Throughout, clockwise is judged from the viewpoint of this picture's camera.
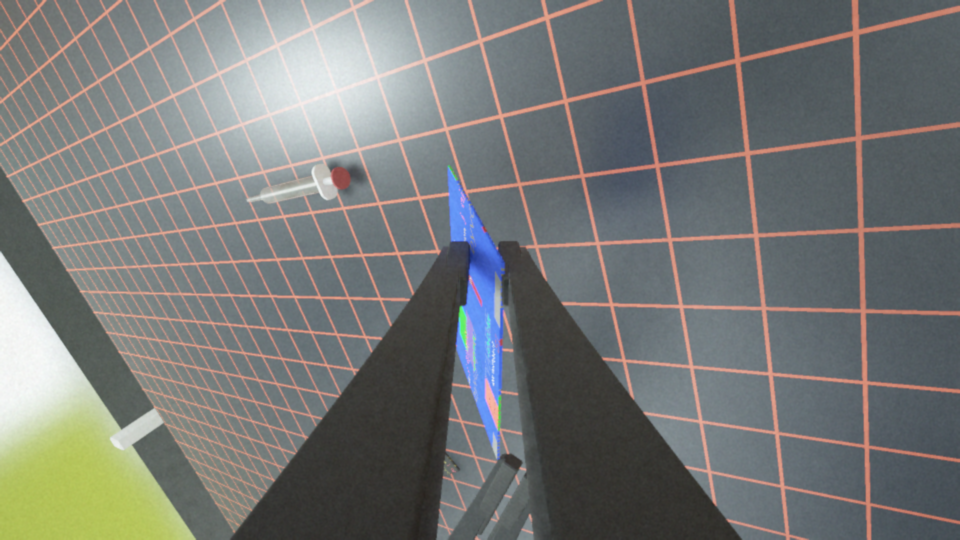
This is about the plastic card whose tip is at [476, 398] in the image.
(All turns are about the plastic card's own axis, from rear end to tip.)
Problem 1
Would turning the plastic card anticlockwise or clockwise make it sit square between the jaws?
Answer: Clockwise
